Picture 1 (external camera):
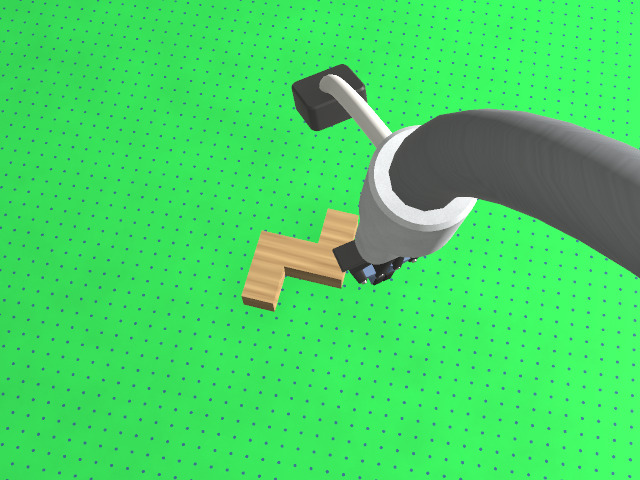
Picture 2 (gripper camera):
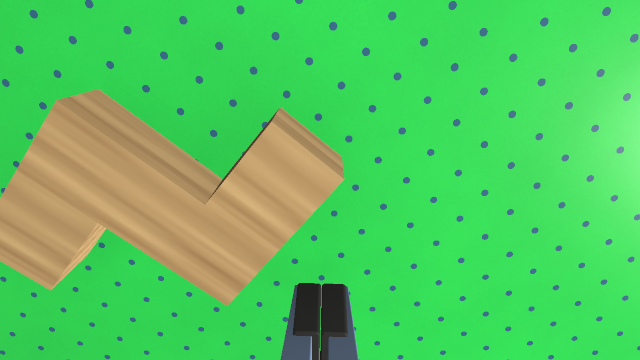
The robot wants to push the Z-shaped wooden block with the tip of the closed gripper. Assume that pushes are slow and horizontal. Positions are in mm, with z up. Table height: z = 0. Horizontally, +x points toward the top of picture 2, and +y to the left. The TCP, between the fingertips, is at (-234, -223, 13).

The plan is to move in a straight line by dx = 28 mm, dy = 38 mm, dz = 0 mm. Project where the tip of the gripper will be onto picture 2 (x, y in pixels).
(213, 235)

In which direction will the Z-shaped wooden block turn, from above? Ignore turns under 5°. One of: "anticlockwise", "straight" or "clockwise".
straight
